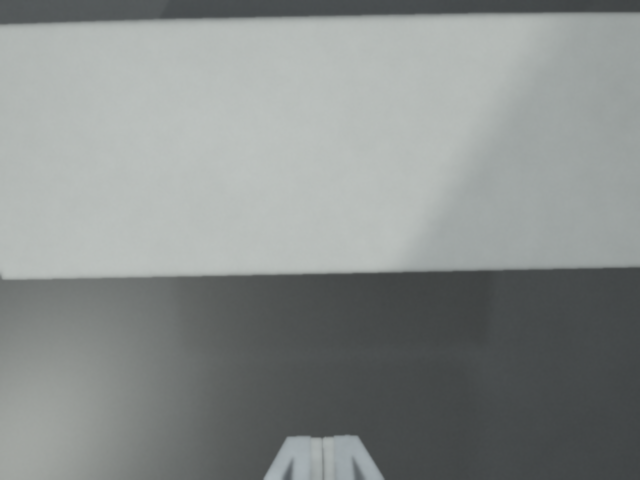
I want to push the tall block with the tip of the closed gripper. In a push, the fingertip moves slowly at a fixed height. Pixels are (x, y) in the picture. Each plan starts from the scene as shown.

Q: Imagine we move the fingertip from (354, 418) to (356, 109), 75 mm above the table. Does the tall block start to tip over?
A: Yes.

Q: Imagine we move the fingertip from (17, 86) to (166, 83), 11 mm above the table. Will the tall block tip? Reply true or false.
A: false
